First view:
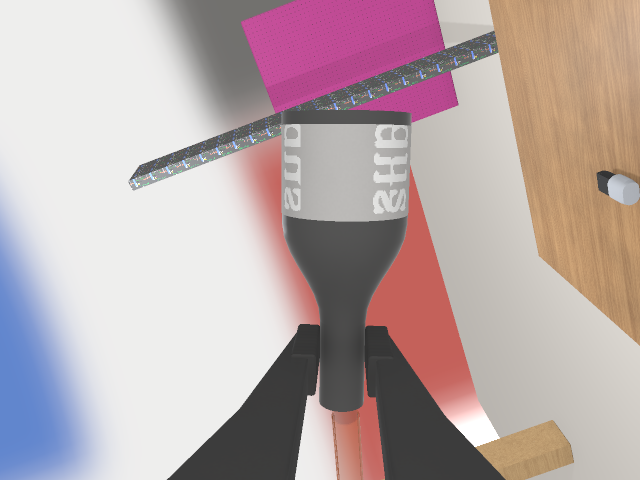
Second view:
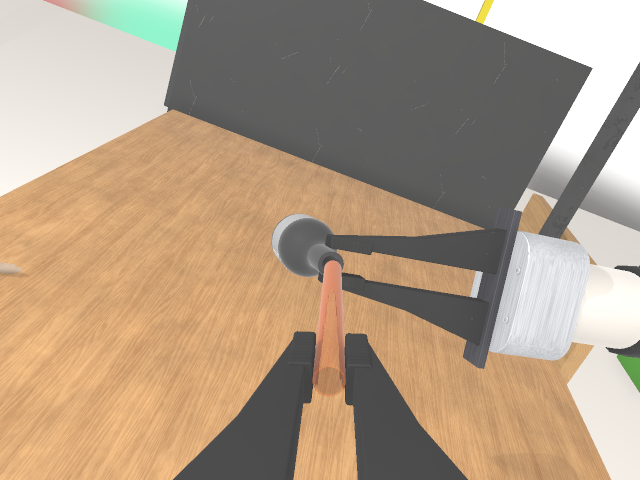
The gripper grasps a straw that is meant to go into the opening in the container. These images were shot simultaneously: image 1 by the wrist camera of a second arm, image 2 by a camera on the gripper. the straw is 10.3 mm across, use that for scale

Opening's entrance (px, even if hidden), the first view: [341, 401]
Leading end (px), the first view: [345, 415]
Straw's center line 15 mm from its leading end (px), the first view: [347, 445]
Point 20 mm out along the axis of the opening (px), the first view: [340, 451]
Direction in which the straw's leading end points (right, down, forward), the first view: [-0.08, -0.91, -0.42]
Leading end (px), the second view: [332, 268]
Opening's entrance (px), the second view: [330, 264]
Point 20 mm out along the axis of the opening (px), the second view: [339, 270]
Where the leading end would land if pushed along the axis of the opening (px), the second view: [330, 267]
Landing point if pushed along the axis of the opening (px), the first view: [345, 401]
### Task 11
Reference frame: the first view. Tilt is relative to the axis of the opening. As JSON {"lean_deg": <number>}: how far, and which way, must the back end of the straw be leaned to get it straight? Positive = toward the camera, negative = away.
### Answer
{"lean_deg": 15}
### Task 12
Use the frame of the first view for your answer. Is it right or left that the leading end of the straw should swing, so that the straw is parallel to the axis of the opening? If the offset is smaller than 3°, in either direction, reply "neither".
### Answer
Right
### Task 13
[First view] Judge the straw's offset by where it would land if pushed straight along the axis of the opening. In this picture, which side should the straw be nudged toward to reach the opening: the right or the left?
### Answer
It should be nudged toward the left.
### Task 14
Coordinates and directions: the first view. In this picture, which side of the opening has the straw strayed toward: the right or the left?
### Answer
It has strayed toward the right.
